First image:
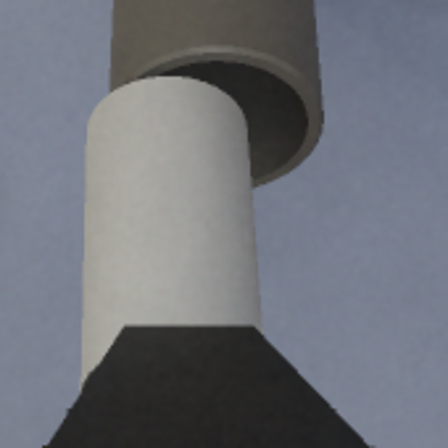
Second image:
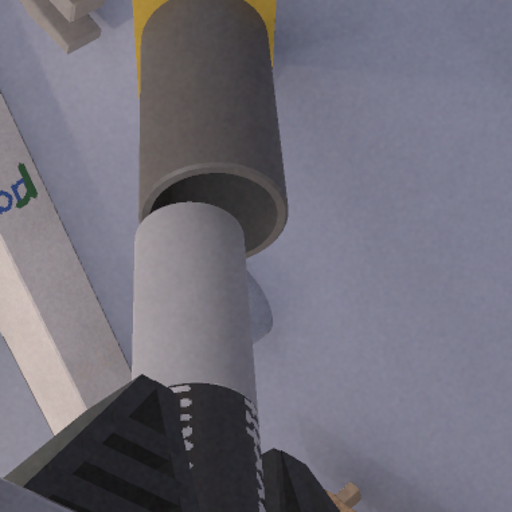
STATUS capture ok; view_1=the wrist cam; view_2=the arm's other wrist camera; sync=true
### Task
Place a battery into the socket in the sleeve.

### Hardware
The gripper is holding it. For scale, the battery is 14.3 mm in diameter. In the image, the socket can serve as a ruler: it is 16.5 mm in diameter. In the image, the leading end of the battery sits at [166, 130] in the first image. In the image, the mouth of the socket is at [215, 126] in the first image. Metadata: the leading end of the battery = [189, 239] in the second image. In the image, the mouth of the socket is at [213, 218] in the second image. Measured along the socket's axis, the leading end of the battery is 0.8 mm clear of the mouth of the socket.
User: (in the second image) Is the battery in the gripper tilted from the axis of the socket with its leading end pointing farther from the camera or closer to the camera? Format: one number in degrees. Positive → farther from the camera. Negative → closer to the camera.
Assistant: 2
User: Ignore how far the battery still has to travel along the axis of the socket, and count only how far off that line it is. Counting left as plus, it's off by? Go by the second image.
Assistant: 3.2 mm
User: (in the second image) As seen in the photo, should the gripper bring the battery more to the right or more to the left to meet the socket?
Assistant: It should bring it more to the right.
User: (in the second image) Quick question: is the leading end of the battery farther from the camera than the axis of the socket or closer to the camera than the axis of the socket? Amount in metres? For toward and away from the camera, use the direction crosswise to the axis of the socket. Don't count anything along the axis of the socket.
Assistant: Farther, 0.0029 m
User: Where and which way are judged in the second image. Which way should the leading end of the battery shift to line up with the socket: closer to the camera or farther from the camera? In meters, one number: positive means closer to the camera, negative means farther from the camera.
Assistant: 0.0029
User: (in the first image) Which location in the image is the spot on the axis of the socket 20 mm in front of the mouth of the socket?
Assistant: [219, 308]
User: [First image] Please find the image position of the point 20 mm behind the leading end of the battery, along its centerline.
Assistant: [171, 310]
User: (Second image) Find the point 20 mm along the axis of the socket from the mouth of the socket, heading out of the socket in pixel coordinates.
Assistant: [219, 343]
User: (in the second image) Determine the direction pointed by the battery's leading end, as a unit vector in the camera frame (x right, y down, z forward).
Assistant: [0.00, -0.72, 0.70]
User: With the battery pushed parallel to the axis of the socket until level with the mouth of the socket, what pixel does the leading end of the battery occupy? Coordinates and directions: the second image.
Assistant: [189, 234]
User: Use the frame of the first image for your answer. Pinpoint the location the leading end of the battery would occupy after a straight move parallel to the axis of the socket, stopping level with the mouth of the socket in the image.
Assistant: [166, 124]
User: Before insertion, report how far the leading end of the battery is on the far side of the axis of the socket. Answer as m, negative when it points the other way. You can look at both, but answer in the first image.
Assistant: -0.0003
